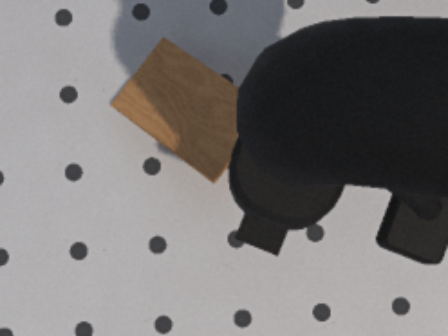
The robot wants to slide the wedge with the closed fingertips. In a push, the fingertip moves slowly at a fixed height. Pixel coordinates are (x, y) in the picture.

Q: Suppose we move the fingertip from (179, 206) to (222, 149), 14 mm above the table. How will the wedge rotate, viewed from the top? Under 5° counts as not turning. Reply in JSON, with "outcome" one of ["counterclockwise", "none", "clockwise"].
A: {"outcome": "counterclockwise"}

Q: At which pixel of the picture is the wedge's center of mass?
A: (203, 119)
